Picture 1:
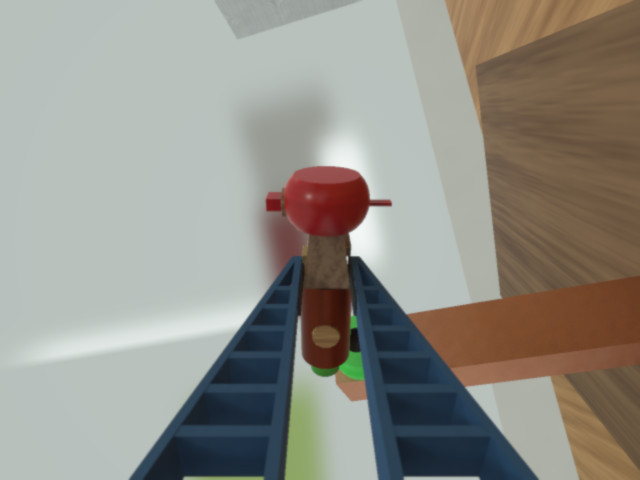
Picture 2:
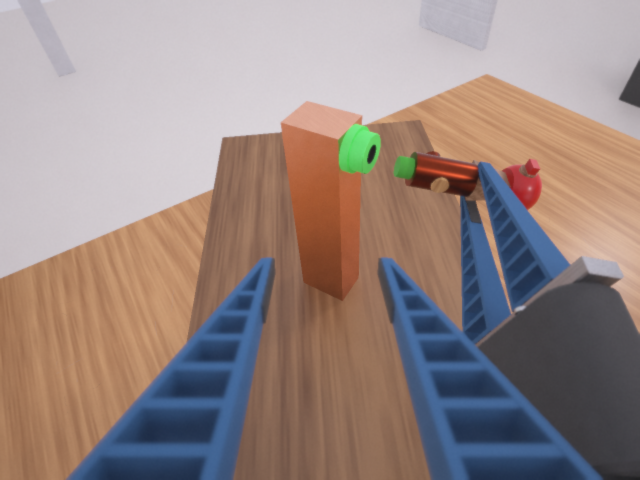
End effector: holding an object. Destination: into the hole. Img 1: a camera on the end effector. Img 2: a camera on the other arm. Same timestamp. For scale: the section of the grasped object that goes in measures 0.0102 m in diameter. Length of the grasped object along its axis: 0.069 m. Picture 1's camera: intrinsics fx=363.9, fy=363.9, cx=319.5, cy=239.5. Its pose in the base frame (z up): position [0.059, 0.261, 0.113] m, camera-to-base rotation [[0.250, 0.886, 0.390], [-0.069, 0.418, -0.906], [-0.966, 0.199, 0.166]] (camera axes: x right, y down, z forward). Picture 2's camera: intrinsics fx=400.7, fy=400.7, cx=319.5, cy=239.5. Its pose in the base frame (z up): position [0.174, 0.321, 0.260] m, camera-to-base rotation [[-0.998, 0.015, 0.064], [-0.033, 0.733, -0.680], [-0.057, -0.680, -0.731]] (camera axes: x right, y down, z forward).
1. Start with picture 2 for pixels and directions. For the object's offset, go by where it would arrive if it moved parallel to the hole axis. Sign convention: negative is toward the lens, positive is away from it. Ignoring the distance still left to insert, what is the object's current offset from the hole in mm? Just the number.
-18

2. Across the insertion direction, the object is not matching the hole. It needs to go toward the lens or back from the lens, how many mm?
Back from the lens, 18 mm.

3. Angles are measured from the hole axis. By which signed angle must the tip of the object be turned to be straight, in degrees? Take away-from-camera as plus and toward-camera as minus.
+32°

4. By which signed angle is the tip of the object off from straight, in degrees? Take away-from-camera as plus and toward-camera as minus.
-32°
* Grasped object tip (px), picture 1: (325, 366)
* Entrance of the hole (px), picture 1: (356, 339)
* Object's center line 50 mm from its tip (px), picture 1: (326, 237)
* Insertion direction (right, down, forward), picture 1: [0.25, 0.56, 0.79]
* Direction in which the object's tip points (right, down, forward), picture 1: [0.00, 0.90, 0.43]
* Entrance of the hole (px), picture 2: (371, 154)
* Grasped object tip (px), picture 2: (397, 166)
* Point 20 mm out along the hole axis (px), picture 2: (406, 164)
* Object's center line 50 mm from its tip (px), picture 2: (494, 184)
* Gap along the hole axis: 21 mm
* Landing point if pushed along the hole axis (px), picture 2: (358, 154)
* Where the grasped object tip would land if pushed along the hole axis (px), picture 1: (337, 381)

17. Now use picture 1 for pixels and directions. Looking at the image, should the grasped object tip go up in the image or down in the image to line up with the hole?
Up
